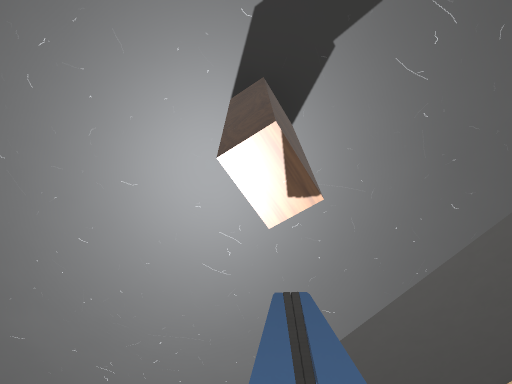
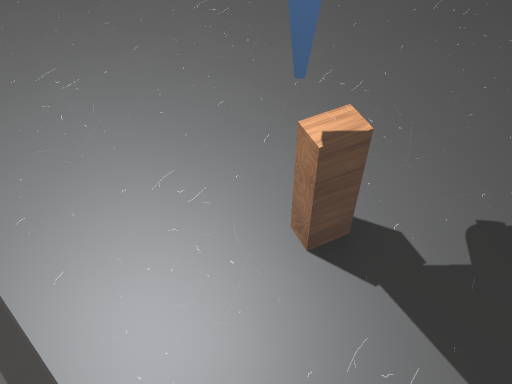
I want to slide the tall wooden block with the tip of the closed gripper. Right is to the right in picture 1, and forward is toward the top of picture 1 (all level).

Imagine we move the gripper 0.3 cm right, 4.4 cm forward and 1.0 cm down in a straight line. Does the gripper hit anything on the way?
No.
